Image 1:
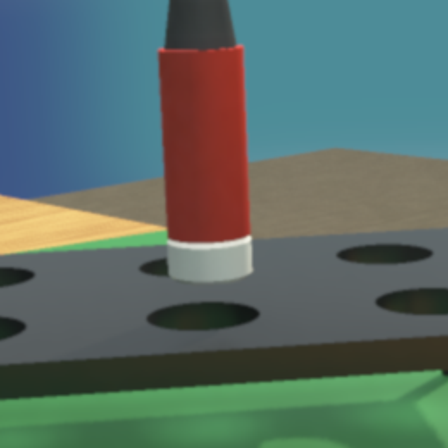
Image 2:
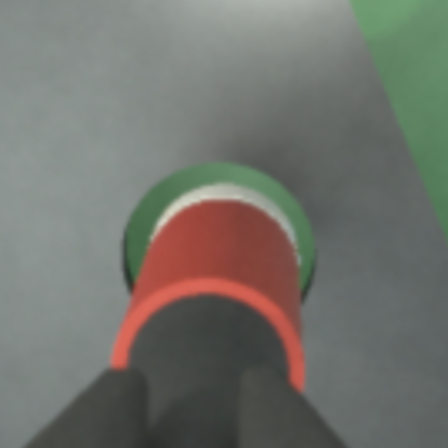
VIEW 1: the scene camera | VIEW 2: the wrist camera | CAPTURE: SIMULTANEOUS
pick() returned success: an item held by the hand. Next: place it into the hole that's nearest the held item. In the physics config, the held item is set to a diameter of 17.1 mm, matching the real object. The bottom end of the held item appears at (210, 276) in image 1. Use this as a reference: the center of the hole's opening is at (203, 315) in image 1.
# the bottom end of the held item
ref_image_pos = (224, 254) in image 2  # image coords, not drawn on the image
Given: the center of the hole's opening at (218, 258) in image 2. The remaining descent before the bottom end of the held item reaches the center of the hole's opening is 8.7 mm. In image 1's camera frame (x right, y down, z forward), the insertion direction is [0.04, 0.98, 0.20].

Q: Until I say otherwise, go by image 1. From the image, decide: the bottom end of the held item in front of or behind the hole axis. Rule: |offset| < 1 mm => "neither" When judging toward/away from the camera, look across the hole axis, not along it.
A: in front
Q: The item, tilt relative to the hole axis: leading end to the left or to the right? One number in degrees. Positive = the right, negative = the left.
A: 0
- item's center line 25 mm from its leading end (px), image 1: (205, 156)
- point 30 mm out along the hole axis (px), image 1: (196, 173)
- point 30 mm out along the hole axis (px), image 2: (208, 323)
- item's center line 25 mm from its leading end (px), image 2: (216, 309)
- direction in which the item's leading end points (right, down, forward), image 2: [0.01, -0.27, 0.96]
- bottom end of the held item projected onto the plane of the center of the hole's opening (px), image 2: (226, 239)
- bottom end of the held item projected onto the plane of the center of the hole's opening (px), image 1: (212, 317)
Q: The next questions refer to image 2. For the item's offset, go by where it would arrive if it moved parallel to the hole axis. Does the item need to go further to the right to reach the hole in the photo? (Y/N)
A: N
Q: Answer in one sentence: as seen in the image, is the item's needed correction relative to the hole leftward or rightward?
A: Its needed correction is leftward.
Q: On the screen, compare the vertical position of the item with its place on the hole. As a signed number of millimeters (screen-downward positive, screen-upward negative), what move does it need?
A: +2 mm
